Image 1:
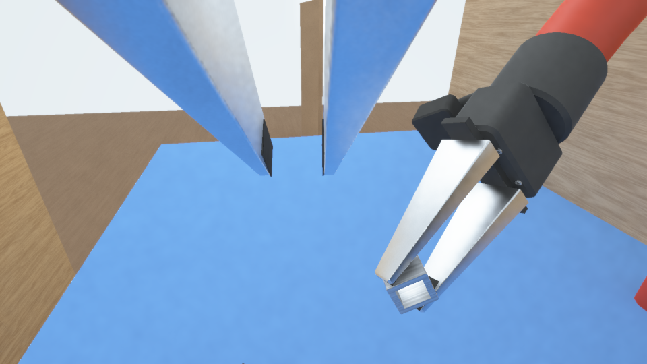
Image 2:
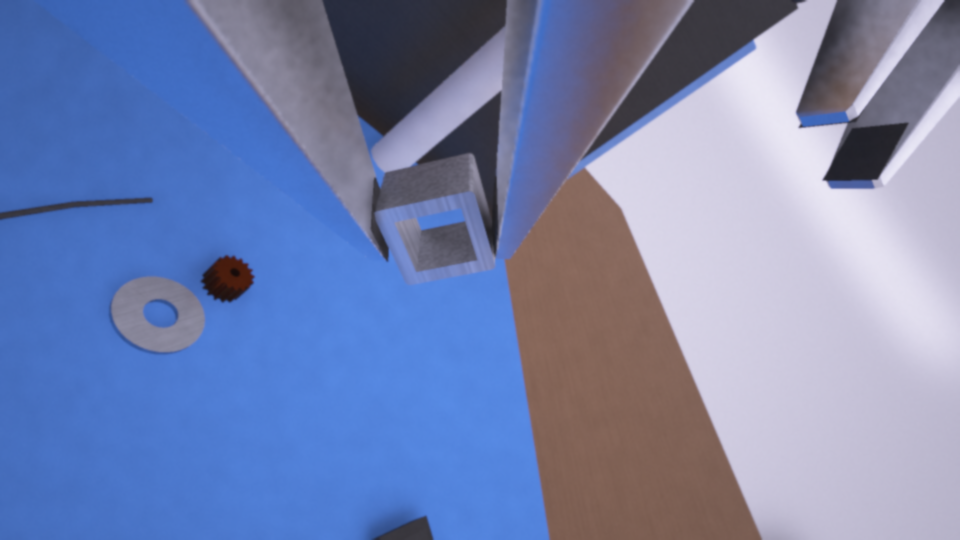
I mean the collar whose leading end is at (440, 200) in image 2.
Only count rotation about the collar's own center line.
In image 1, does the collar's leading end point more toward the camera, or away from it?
Toward

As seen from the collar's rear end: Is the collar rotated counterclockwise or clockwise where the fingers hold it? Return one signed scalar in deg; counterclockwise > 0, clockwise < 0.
14

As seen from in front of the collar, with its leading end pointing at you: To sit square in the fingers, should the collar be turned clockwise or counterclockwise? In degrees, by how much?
14 deg counterclockwise

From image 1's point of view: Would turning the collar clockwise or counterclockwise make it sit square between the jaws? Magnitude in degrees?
14 deg counterclockwise
